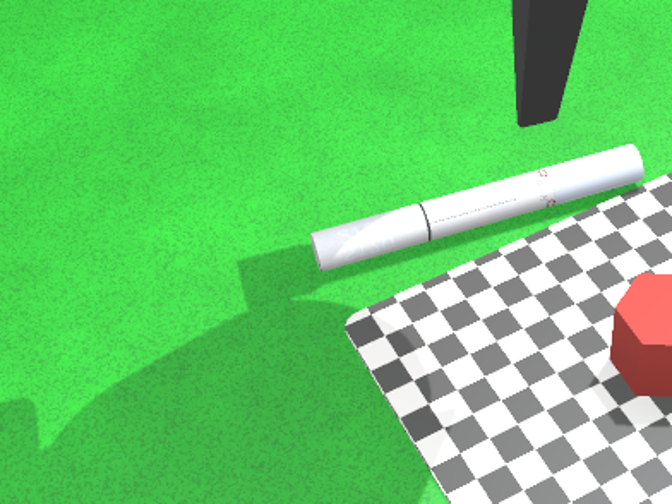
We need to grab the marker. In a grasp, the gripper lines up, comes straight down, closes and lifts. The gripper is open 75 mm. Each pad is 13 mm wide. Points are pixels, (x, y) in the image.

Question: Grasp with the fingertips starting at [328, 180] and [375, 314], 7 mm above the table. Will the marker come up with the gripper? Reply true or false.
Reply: true
